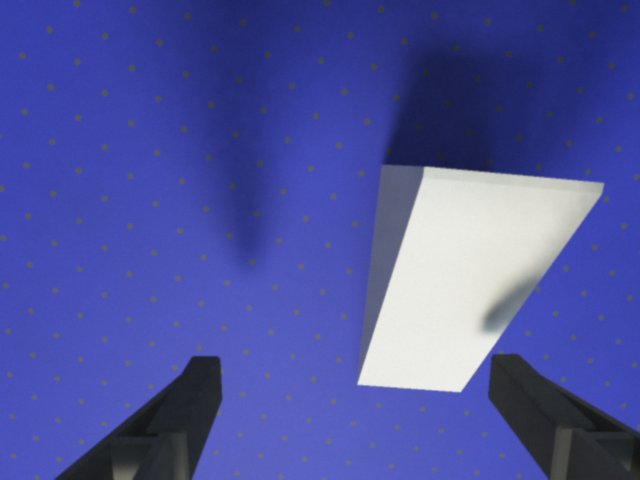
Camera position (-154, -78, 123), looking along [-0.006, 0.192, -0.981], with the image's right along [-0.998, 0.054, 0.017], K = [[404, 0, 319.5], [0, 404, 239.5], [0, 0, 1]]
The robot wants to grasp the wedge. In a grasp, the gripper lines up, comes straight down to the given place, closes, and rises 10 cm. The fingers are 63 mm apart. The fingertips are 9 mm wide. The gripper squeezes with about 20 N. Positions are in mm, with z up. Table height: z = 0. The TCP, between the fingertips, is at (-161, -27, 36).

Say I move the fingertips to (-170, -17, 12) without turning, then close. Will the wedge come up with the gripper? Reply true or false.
false
